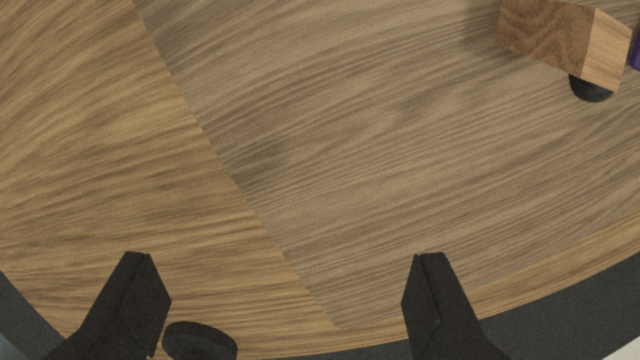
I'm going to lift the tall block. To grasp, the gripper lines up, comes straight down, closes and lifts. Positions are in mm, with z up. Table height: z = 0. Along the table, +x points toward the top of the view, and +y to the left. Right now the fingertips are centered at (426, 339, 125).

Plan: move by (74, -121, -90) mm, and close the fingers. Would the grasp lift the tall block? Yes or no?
Yes

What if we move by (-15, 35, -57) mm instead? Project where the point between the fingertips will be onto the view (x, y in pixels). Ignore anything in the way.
(215, 207)

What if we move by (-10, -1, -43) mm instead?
(292, 218)

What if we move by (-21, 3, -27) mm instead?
(281, 265)

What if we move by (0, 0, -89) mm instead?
(293, 145)
